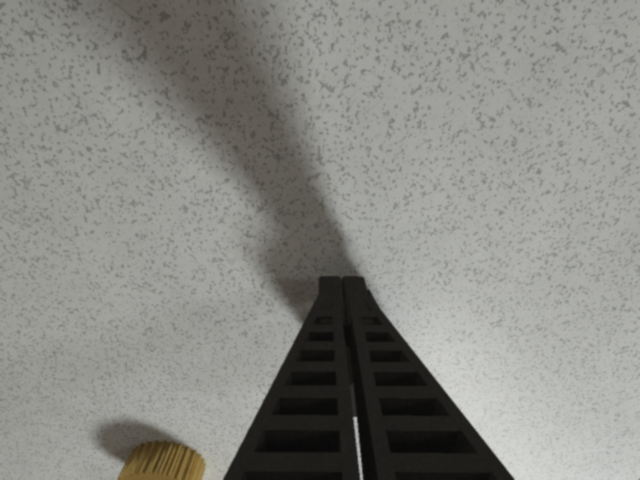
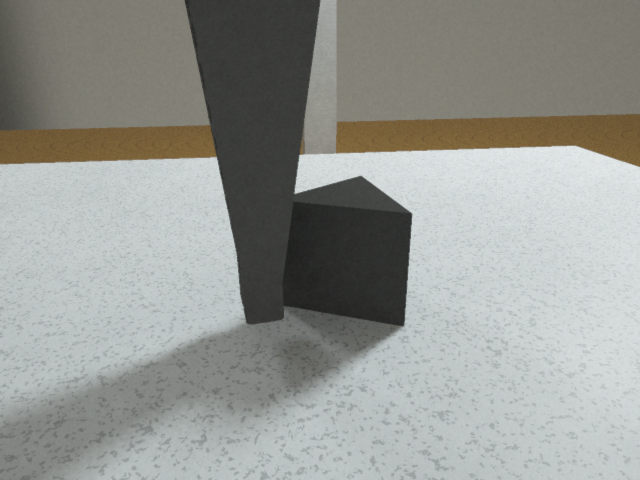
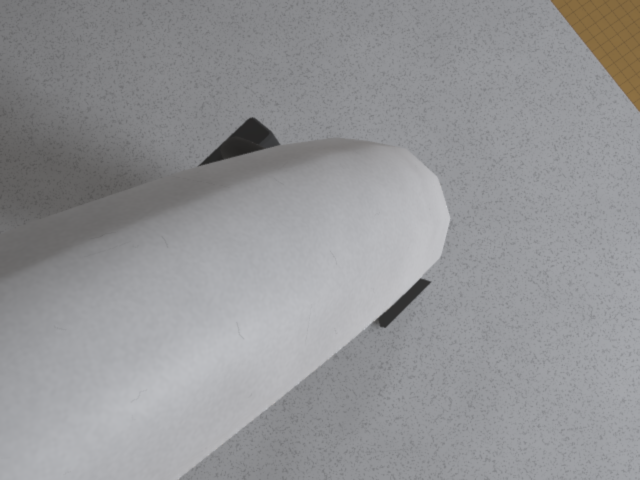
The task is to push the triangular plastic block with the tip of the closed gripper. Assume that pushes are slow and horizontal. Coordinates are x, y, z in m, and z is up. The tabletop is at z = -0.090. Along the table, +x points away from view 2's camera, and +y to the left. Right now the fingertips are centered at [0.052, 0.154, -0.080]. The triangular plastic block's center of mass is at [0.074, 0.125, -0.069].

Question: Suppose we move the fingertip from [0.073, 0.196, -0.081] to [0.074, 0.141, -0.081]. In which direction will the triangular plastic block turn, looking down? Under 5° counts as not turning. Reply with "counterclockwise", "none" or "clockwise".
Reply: counterclockwise
